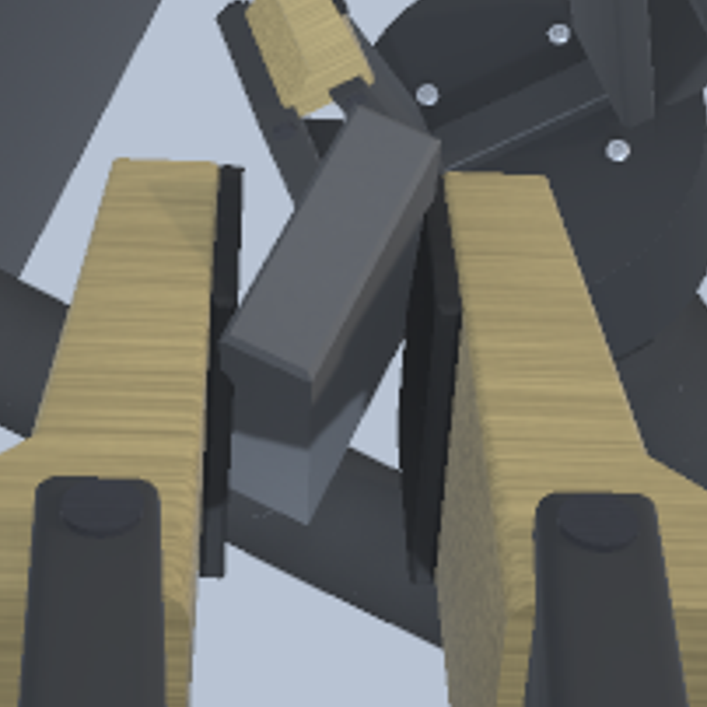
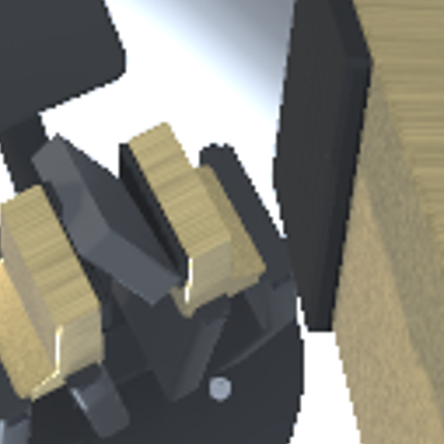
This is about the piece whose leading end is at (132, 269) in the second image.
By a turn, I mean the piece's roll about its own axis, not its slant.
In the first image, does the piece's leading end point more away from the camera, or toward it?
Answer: away

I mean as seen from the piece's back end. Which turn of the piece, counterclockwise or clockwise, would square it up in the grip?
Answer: counterclockwise

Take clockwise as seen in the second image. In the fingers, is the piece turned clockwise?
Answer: no

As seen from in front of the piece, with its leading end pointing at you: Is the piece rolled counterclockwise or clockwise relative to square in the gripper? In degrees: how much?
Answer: counterclockwise, 25°
